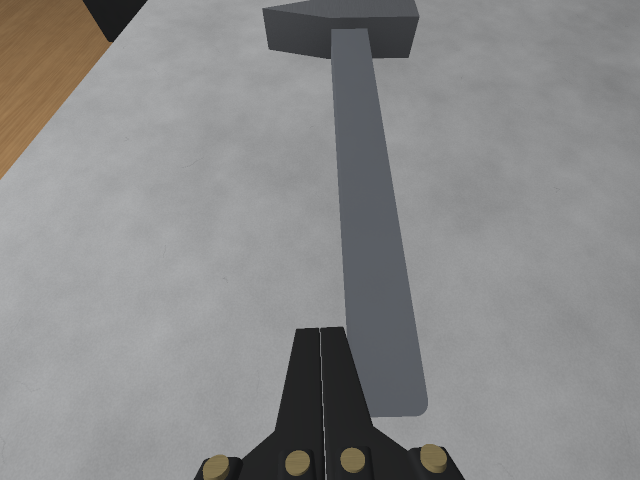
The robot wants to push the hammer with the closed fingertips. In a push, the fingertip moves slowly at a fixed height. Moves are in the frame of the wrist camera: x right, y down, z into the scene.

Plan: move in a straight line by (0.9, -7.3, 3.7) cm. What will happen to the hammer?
It slides along with almost no turn.
